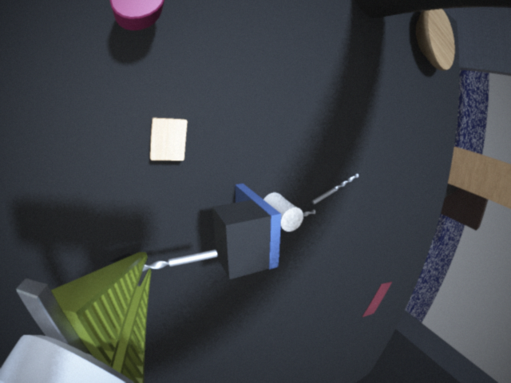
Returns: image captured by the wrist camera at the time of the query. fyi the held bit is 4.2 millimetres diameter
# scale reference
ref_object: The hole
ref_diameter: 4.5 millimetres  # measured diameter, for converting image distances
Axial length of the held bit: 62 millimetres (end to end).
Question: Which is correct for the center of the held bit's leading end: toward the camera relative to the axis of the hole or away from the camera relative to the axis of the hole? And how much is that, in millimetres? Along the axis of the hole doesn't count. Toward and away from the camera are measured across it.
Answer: Can't tell exactly from this view: somewhere between 17.0 mm toward and 5.0 mm toward. I'd look again from closer, or from another side.

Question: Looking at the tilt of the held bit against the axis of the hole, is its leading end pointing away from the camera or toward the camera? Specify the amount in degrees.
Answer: 0°

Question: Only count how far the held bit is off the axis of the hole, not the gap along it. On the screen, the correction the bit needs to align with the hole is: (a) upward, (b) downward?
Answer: (a) upward

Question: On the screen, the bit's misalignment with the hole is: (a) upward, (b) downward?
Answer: (b) downward

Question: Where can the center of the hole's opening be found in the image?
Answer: (221, 243)

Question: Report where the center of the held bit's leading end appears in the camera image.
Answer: (216, 253)

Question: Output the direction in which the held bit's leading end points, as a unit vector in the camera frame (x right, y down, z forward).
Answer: [0.91, -0.15, 0.39]

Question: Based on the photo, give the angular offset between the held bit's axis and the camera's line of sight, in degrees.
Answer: 79

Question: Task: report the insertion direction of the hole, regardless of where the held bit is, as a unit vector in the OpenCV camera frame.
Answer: [0.91, -0.15, 0.39]

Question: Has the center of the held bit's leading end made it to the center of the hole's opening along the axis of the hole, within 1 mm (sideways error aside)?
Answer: no

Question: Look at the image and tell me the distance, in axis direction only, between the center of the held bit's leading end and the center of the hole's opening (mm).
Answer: 6.1

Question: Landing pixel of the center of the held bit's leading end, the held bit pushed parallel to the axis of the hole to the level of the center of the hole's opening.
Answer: (226, 250)
